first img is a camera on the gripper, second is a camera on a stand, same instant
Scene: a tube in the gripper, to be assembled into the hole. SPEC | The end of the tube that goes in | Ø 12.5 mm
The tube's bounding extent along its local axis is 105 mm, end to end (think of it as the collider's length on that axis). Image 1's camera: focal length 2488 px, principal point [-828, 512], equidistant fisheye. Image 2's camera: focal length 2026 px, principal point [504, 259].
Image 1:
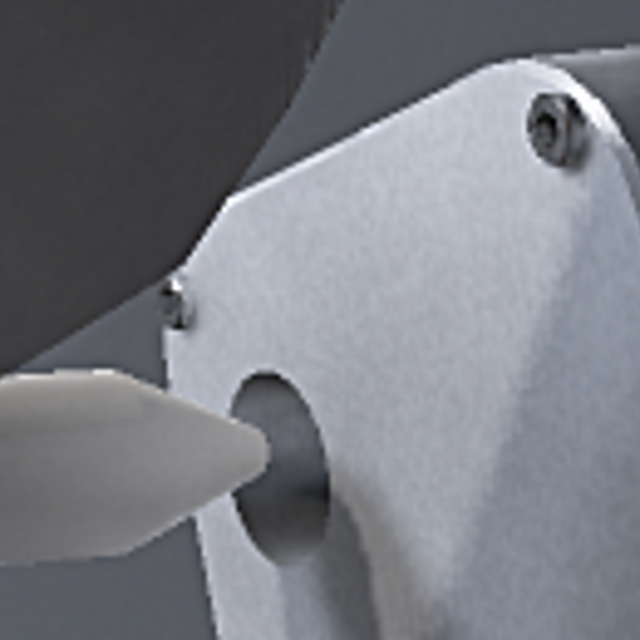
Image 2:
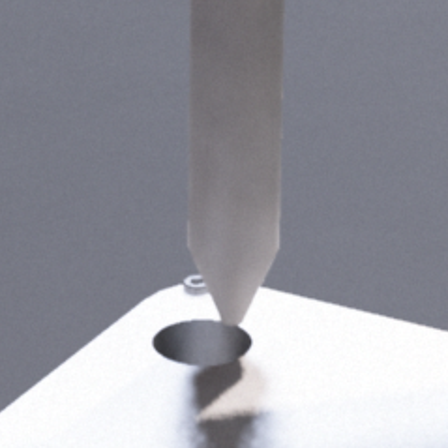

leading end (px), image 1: [257, 451]
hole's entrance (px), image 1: [276, 470]
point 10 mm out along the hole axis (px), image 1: [157, 492]
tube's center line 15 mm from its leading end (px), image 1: [63, 466]
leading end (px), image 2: [232, 321]
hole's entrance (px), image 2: [202, 341]
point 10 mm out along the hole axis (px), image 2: [202, 277]
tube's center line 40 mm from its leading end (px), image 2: [236, 42]
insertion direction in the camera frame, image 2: [-0.07, 0.90, 0.43]
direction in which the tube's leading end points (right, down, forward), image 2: [-0.06, 0.94, 0.34]
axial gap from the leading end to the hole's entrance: 4 mm
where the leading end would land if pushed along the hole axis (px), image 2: [232, 344]
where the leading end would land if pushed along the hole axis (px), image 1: [299, 443]

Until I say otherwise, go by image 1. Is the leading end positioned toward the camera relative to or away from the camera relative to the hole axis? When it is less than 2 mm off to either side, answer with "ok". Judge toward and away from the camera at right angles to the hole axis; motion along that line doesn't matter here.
toward

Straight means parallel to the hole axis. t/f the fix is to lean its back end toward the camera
true

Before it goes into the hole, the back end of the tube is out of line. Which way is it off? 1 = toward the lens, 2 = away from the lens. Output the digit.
2

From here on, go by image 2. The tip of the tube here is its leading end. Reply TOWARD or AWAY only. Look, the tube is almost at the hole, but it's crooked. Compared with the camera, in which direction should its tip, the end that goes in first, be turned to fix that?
AWAY

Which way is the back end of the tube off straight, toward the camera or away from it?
Away from the camera, by 6°.
